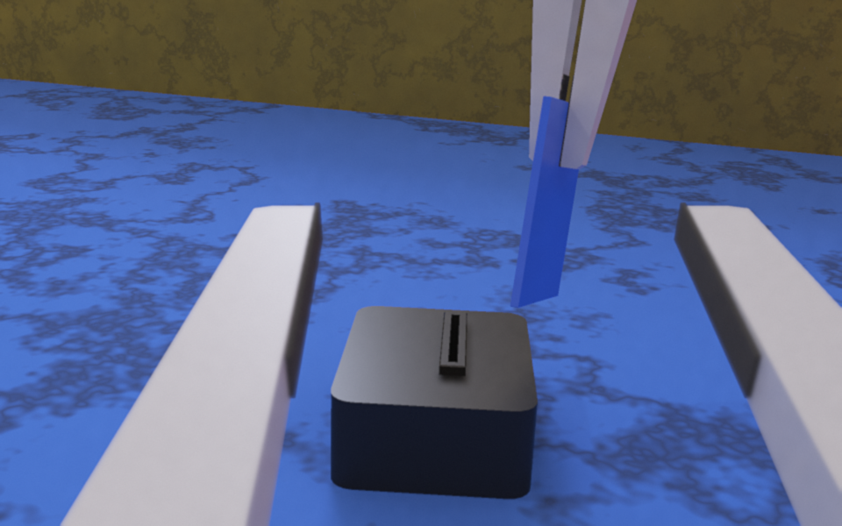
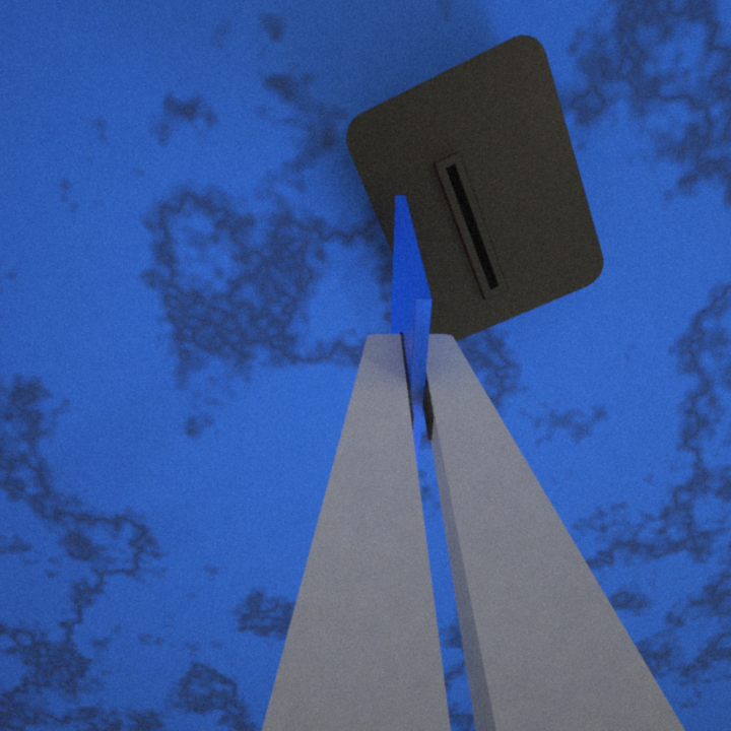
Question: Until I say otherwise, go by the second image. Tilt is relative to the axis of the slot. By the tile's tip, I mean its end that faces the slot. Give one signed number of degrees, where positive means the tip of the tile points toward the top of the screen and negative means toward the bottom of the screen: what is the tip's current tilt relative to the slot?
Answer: 12.4
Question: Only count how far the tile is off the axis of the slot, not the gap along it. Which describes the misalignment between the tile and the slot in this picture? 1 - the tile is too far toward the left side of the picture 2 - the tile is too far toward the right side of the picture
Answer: 1
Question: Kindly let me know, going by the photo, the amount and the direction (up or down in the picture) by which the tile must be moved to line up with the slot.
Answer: Up, 9.3 mm
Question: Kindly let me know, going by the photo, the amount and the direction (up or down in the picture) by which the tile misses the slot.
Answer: Down, 9.3 mm
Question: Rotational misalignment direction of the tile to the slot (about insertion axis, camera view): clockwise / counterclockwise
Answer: clockwise
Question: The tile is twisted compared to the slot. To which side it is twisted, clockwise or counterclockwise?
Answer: Clockwise
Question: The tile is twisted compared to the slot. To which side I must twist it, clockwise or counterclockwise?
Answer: Counterclockwise
